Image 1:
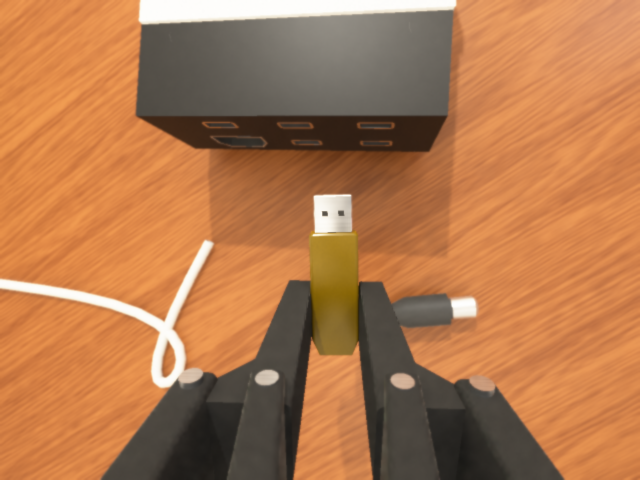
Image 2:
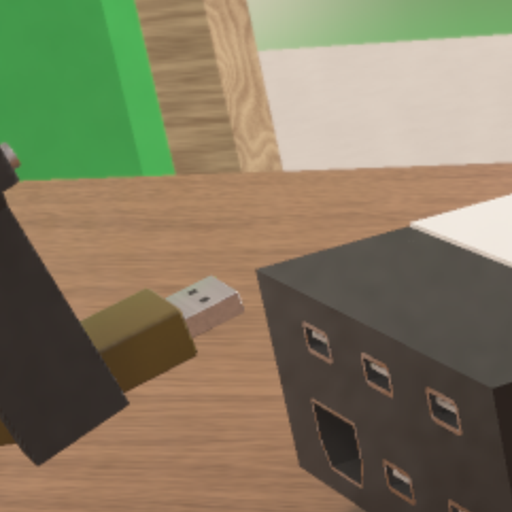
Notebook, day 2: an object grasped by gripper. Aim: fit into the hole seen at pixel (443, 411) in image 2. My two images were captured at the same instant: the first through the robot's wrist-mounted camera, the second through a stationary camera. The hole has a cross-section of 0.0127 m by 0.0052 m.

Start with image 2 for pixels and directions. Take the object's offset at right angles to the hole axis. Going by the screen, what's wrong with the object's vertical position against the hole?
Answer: It's high

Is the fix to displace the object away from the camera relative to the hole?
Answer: No

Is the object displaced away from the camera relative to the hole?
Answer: Yes

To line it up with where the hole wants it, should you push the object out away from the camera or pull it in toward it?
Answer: Pull in

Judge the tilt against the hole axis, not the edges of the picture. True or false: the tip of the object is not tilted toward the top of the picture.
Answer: False

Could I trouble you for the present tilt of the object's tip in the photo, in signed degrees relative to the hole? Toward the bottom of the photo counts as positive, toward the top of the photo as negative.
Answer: -10°
